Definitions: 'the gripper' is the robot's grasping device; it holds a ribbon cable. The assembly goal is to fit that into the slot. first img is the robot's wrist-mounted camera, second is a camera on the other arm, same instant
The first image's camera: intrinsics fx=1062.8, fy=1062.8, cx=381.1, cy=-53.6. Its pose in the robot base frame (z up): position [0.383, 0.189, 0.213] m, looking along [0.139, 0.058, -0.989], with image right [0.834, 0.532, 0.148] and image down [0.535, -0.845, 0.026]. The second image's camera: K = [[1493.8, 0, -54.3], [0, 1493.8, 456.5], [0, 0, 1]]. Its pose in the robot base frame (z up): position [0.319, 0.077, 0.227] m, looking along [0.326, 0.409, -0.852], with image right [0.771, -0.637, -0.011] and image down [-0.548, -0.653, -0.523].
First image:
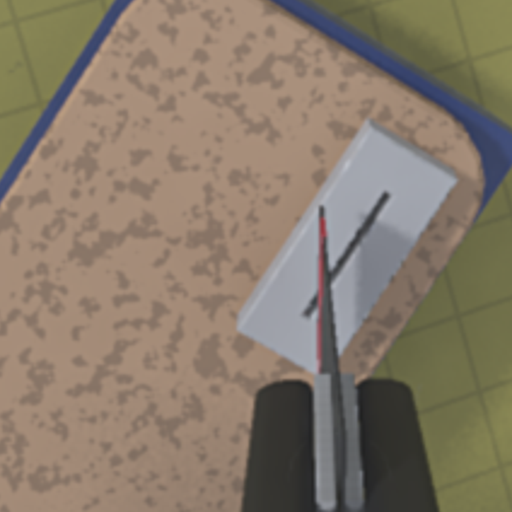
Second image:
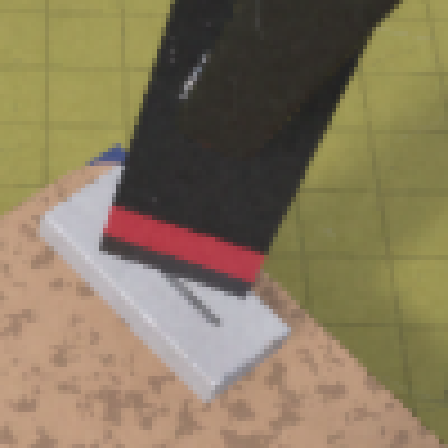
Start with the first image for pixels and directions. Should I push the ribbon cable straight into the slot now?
Not yet. Roll the ribbon cable 31.8 degrees clockwise, as seen from its rear end. Move the ribbon cable 4.0 mm right. Then slide it straight in.
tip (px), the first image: [320, 278]
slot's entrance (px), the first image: [347, 256]
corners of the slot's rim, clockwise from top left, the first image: [384, 192], [391, 196], [310, 319], [302, 315]
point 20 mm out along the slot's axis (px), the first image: [355, 323]
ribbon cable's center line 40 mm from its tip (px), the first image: [334, 460]
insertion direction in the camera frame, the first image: [-0.08, -0.12, 0.99]
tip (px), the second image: [171, 272]
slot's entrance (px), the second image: [165, 270]
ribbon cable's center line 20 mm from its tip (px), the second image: [207, 180]
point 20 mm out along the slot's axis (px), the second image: [196, 181]
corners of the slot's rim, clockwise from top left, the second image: [110, 221], [117, 216], [222, 320], [215, 324]
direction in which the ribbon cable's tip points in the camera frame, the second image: [-0.08, 0.45, 0.89]
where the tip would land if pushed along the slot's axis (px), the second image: [164, 294]
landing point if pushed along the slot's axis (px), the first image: [319, 262]
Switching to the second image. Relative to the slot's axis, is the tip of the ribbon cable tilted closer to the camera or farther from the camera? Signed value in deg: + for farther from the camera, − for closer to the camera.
-0.5
